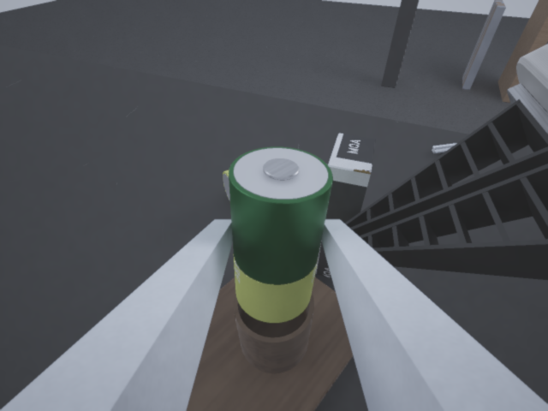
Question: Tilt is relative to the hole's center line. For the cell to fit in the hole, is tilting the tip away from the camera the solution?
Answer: Yes

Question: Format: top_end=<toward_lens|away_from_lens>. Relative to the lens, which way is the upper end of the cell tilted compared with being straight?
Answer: top_end=away_from_lens

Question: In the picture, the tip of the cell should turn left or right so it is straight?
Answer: right

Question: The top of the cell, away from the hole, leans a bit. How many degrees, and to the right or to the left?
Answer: 3° to the right
